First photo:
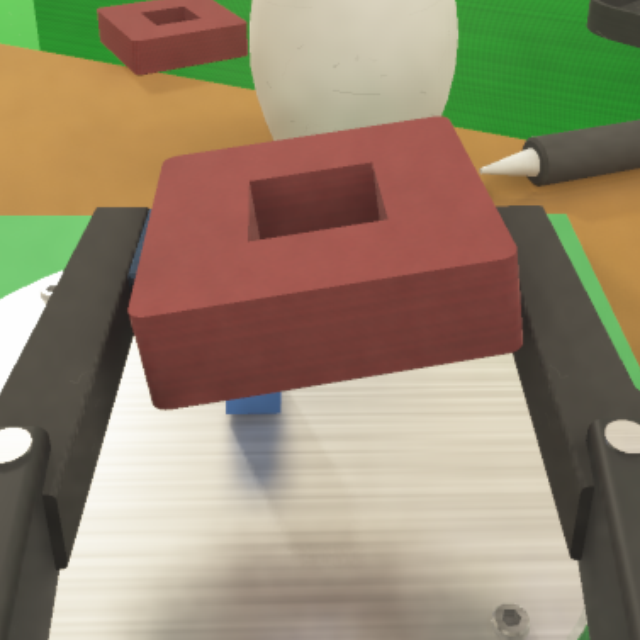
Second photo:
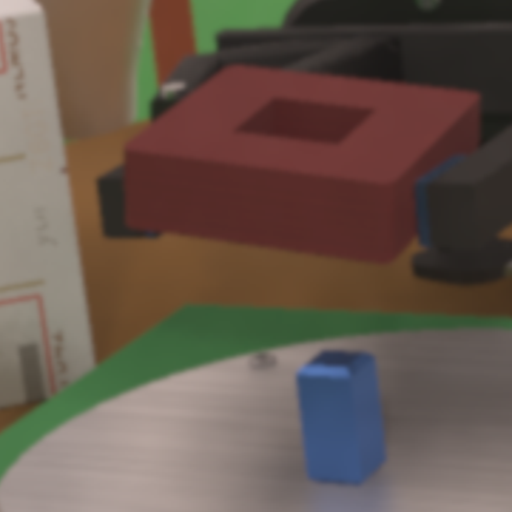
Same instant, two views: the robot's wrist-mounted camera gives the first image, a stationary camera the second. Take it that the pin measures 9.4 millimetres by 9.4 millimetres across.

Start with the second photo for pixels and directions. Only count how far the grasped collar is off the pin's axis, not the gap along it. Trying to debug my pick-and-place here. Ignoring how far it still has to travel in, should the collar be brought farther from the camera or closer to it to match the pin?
Closer
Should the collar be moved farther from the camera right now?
No
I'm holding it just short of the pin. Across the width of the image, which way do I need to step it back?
To the right.
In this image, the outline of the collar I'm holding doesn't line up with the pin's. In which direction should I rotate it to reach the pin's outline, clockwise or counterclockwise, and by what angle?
Clockwise, 4°.
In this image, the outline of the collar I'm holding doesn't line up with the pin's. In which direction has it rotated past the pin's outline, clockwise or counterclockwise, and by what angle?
Counterclockwise, 4°.
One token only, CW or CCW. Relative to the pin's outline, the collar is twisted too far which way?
CCW
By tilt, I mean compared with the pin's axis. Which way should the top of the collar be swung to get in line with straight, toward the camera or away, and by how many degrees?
Away from the camera, 6°
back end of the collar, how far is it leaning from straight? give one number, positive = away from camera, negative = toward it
-6°
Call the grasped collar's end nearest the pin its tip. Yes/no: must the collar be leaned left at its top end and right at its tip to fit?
yes
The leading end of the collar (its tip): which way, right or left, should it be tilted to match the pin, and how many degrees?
Right, 6°
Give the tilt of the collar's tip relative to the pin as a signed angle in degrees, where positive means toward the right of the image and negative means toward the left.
-6°
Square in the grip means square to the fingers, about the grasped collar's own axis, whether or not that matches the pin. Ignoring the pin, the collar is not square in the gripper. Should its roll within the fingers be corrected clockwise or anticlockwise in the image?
Clockwise
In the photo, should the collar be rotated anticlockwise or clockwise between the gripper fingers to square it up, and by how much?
It should be rotated 4° clockwise between the fingers.
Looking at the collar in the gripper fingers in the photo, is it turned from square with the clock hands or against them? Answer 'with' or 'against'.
against
